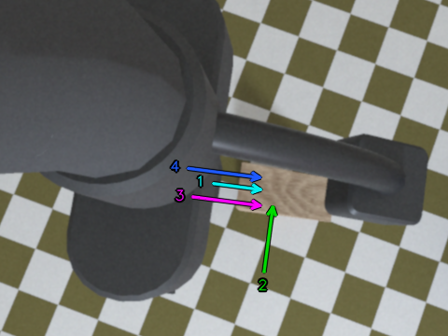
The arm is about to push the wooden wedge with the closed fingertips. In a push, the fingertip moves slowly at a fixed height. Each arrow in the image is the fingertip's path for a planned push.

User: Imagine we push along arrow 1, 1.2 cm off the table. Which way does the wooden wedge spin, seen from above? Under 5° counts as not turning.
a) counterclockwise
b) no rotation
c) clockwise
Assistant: b

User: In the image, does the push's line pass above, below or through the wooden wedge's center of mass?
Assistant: Through it

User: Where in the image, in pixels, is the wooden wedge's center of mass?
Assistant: (275, 192)

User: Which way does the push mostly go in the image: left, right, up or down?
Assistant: right

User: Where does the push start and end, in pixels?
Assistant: From (213, 183) to (260, 189)
